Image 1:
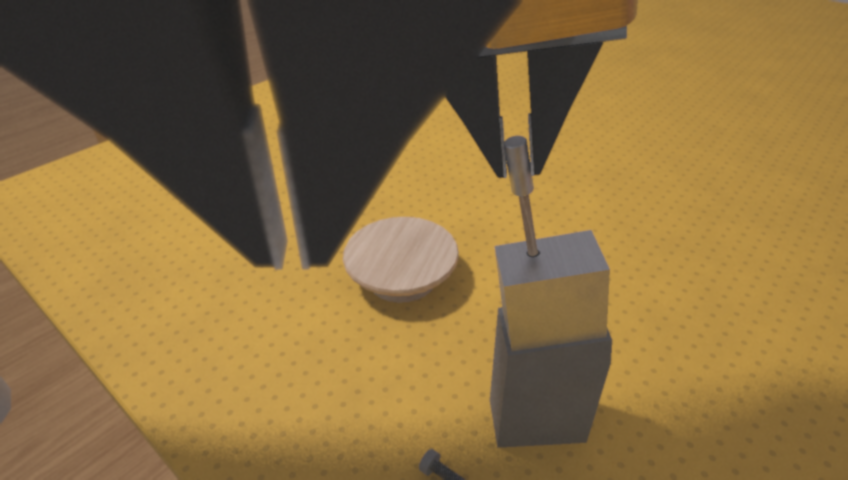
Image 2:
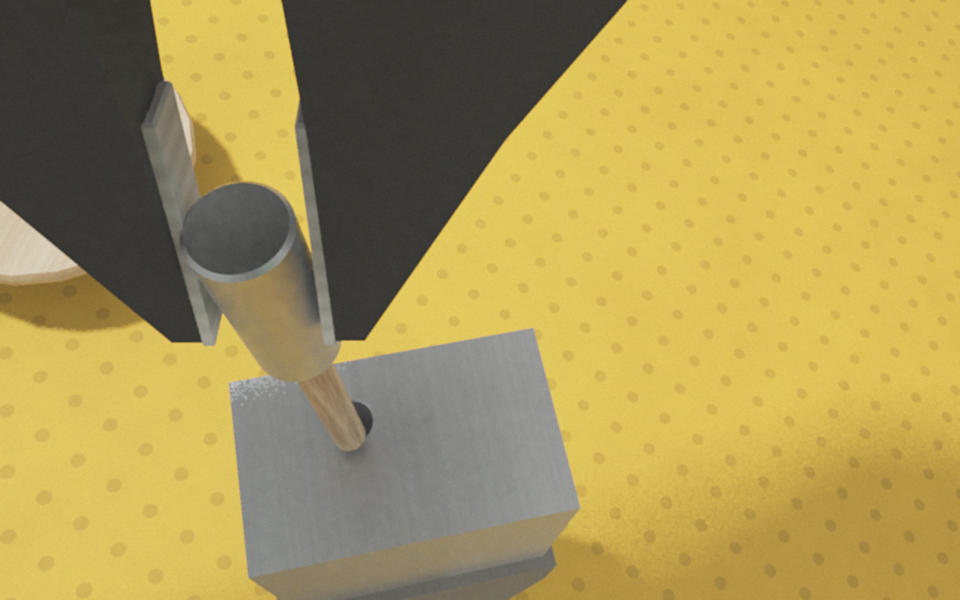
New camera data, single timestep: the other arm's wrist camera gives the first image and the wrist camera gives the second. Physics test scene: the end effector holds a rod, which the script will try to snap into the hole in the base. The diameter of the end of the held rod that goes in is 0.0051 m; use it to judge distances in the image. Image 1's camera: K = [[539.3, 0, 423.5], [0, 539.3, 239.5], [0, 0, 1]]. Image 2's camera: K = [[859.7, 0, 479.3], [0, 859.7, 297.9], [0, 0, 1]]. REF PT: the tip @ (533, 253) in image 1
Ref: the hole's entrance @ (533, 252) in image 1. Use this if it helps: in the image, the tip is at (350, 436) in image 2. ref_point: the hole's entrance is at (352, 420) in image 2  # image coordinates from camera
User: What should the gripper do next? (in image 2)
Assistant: Swing the rod's tail end 4° right, pivoting on its tip. Move the rod 1.0 mm right and 3.1 mm farther from the camera. Then guide it straight in.
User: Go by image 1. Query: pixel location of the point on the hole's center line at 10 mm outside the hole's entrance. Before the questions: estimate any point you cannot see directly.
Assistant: (532, 238)
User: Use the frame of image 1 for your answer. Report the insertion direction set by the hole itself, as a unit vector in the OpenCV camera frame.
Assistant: [0.18, 0.76, 0.62]
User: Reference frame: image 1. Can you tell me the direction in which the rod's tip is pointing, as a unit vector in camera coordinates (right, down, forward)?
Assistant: [0.24, 0.76, 0.60]
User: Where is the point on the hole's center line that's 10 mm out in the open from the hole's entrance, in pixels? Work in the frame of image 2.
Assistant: (346, 401)
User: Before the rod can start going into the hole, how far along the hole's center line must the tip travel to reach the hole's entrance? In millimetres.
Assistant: 2.3 mm
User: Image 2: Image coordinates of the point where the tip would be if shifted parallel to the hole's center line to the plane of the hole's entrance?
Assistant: (351, 440)
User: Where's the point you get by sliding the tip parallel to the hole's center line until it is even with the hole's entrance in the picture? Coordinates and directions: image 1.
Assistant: (533, 256)
